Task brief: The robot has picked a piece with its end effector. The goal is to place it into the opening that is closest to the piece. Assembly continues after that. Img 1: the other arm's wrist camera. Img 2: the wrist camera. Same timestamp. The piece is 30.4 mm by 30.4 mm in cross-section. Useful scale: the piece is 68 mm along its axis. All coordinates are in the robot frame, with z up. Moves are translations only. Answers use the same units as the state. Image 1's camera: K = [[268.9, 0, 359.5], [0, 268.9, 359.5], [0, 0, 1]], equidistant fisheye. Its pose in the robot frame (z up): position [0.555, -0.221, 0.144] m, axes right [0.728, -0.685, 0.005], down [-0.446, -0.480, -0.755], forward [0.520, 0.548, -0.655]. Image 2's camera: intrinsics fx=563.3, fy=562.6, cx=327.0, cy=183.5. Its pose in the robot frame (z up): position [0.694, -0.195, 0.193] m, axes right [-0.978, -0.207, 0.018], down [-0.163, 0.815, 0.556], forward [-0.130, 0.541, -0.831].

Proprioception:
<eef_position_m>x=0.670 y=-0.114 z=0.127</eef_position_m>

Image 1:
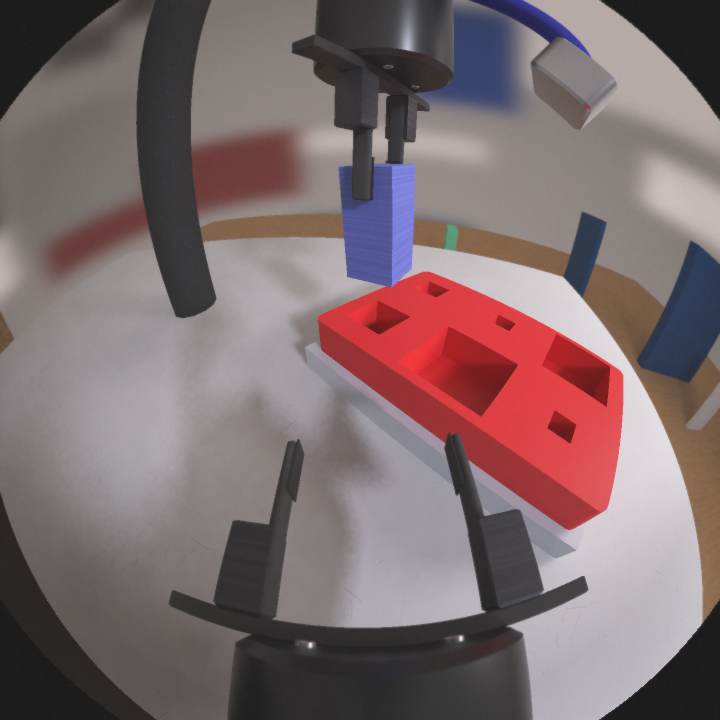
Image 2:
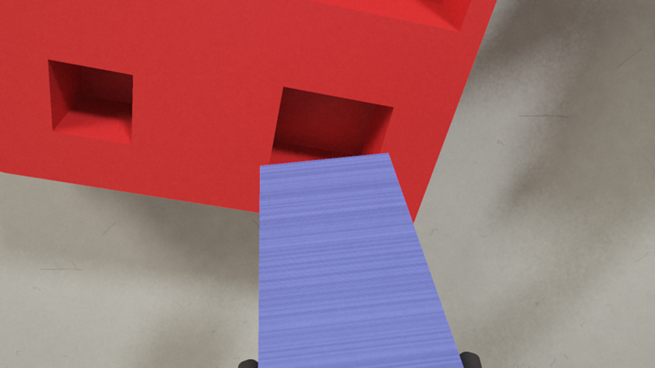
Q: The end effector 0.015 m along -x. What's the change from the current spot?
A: x=-0.015 y=0.000 z=0.000
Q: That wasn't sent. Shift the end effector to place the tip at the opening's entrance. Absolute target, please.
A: x=0.670 y=-0.114 z=0.095
